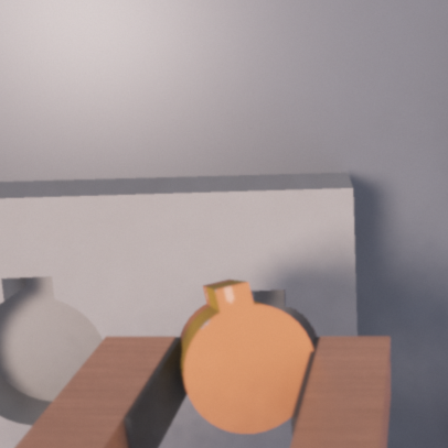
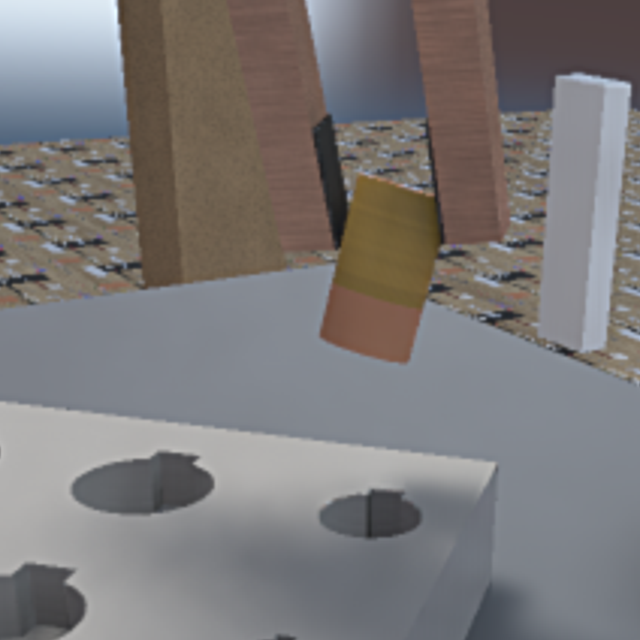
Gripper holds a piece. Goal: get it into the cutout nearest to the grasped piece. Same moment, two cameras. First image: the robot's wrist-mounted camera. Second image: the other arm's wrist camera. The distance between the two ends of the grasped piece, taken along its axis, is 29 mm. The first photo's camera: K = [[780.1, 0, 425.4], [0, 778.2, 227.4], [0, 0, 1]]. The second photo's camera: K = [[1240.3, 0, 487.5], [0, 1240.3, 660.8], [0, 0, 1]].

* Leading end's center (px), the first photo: [231, 347]
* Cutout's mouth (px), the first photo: [270, 348]
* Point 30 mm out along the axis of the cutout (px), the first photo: [259, 409]
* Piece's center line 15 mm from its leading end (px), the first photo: [240, 357]
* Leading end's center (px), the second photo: [364, 348]
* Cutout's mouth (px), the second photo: [370, 515]
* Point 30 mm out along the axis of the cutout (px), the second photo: [370, 356]
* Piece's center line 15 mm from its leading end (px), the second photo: [385, 265]
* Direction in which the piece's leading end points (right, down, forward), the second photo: [-0.29, 0.90, 0.33]
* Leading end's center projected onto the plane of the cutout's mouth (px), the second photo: [364, 490]
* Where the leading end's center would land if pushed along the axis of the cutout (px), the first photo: [246, 300]
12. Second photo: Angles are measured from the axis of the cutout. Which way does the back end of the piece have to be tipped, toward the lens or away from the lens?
Toward the lens
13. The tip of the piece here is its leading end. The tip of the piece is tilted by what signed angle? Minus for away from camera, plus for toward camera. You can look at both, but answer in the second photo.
+10°
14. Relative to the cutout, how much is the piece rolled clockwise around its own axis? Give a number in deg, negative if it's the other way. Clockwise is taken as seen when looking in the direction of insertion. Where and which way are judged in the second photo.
-10
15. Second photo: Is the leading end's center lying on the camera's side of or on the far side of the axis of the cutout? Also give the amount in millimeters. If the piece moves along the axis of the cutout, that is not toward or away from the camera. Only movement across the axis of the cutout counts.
11.1 mm to the far side
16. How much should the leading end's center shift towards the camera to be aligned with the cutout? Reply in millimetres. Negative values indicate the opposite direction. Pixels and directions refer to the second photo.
11.1
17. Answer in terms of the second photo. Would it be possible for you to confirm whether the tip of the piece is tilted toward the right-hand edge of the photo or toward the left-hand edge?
It is tilted toward the left-hand edge.
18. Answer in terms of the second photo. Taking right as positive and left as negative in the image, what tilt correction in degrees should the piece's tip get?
15°
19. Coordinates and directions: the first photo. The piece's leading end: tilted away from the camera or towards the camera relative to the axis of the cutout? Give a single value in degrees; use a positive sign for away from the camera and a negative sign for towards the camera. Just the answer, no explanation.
16
